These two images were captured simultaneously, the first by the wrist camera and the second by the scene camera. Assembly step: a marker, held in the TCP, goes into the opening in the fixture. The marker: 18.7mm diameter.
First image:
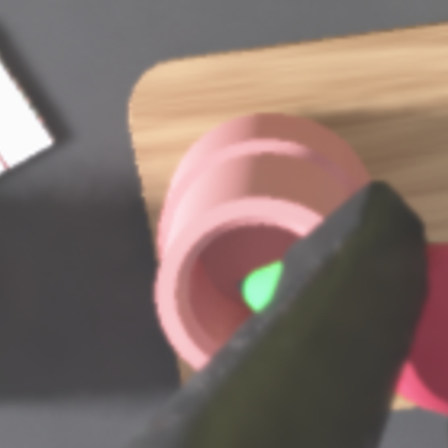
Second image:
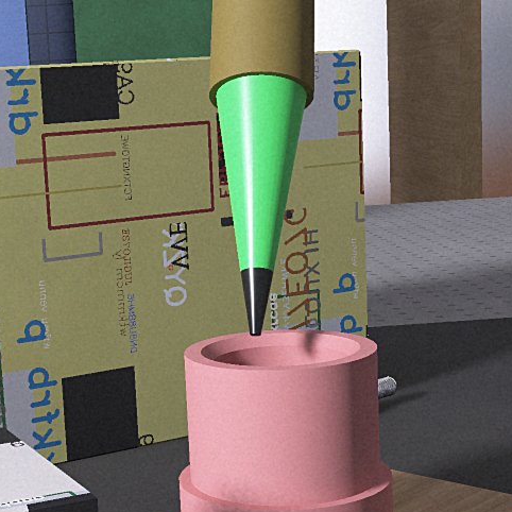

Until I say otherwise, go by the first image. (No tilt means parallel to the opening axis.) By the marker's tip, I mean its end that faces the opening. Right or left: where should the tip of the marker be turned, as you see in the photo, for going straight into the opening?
right
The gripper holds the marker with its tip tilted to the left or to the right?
The tip is tilted to the left.
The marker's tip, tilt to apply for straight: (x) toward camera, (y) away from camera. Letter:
x
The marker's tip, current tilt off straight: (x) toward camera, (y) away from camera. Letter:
y
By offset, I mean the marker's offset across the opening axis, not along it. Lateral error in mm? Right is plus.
-3.1 mm
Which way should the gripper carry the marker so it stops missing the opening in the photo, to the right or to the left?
It should carry it to the right.
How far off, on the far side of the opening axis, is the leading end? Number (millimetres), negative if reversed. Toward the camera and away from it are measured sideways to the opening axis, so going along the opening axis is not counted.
-2.5
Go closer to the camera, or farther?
Farther.
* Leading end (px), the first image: (242, 285)
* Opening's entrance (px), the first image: (260, 296)
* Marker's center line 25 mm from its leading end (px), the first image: (294, 295)
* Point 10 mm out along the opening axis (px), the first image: (257, 323)
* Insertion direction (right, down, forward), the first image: [0.00, -0.40, 0.91]
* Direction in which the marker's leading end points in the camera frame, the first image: [-0.35, -0.08, 0.93]
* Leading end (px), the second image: (255, 334)
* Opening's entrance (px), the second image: (279, 348)
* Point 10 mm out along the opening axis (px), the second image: (277, 290)
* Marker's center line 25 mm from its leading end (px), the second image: (258, 197)
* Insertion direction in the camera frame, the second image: [0.06, 0.98, 0.18]
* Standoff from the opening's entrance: 2.4 mm
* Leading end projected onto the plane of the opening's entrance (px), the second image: (256, 348)
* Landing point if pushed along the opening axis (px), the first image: (242, 279)
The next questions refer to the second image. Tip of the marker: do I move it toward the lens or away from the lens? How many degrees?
Away from the lens, 28°
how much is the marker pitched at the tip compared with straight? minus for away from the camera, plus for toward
+28°
